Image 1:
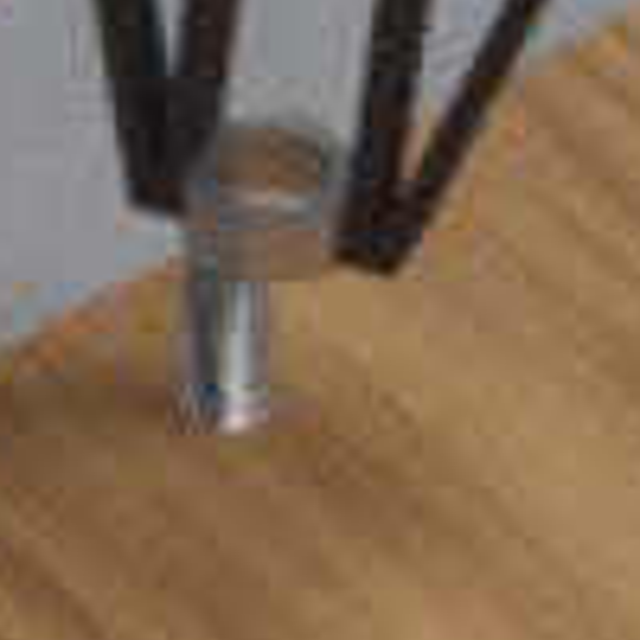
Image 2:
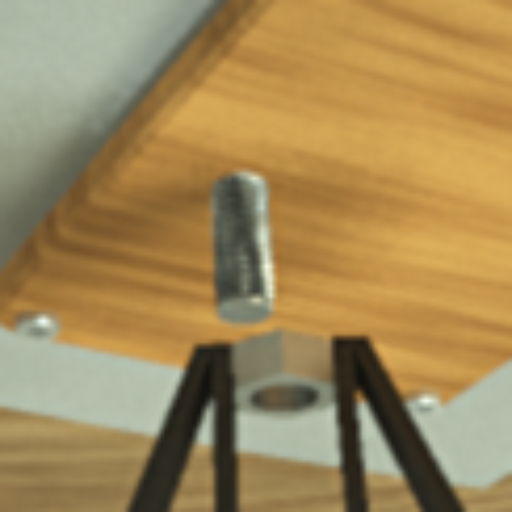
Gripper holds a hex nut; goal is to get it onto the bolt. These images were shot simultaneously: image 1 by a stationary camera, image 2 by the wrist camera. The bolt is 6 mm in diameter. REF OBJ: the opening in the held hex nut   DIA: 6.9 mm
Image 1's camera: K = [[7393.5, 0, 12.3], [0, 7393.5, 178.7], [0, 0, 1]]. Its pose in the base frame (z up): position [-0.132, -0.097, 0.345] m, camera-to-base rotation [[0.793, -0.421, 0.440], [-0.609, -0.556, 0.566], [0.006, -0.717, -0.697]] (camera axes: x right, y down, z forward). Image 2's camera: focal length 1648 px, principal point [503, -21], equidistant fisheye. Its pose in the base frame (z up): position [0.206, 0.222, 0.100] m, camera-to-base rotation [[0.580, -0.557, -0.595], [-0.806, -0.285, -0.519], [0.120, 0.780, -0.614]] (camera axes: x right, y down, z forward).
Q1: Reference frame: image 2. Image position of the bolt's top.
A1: [244, 313]
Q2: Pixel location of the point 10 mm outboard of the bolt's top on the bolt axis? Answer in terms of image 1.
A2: [234, 117]
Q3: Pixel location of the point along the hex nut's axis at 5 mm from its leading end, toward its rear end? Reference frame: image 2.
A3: [284, 397]
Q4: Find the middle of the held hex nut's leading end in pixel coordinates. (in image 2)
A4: [282, 351]
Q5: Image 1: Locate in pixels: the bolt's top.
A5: [230, 235]
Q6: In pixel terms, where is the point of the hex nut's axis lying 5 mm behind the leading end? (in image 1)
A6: [277, 171]
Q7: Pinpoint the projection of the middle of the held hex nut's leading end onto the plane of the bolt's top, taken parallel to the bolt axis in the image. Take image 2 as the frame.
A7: [280, 320]
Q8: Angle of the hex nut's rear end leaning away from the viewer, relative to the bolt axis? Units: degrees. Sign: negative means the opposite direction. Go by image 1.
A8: 0
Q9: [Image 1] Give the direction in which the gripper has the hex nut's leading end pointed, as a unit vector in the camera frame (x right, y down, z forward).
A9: [-0.01, 0.72, 0.69]
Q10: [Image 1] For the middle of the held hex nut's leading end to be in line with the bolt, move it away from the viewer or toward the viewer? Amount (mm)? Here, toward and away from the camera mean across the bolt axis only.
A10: away, 3 mm
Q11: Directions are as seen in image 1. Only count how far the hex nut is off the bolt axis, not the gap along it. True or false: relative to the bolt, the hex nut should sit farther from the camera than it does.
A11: True
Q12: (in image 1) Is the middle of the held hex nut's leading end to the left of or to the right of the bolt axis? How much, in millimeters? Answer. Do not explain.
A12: right, 3 mm
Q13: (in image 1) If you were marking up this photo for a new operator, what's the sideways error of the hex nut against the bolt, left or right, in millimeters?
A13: Right, 3 mm
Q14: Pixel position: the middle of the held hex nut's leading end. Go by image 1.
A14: [274, 230]
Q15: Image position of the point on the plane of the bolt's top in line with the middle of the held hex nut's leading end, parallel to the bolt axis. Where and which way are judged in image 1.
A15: [272, 270]
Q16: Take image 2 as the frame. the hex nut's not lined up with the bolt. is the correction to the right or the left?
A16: to the left
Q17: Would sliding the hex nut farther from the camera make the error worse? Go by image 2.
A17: Yes
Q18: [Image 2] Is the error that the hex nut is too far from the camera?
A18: Yes
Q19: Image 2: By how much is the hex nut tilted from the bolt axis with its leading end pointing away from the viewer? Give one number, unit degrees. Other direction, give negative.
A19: 0
